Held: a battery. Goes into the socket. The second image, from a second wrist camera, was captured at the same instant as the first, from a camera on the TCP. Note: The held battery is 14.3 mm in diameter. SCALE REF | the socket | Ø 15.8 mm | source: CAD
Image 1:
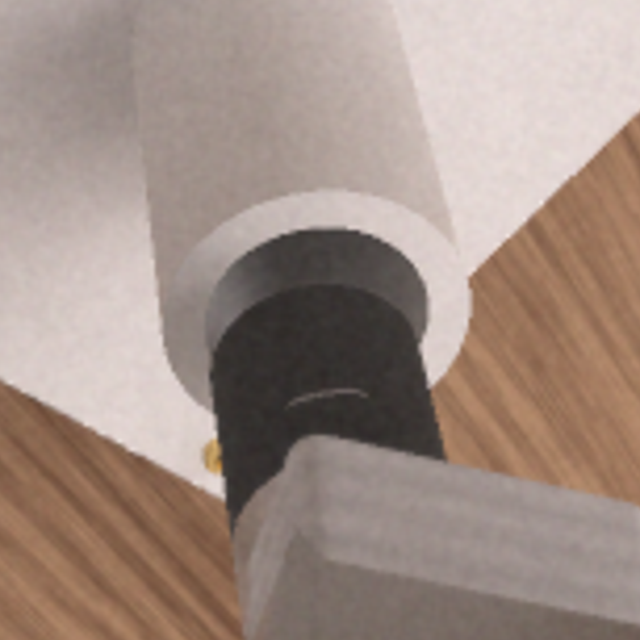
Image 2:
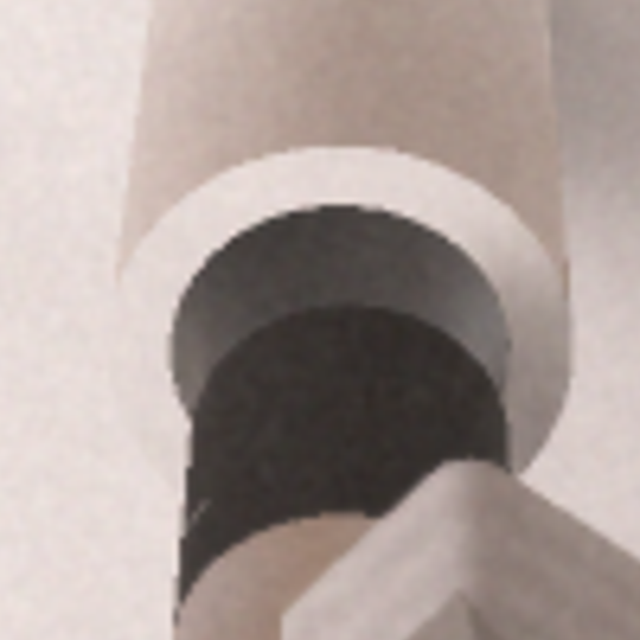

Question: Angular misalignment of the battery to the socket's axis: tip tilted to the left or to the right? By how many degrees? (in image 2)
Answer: 0°
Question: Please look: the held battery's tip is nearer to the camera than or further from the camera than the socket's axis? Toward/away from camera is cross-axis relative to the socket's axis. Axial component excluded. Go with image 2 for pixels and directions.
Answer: further
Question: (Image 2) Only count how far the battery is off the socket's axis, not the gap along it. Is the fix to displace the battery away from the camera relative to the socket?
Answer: No
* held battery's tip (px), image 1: (314, 366)
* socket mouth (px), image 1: (317, 321)
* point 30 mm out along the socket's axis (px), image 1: (376, 632)
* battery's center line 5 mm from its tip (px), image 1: (323, 414)
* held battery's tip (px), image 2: (349, 438)
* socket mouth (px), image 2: (339, 356)
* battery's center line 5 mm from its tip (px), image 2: (347, 500)
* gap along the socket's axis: 5.6 mm
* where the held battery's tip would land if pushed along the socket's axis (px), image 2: (350, 372)
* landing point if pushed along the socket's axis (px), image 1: (305, 315)
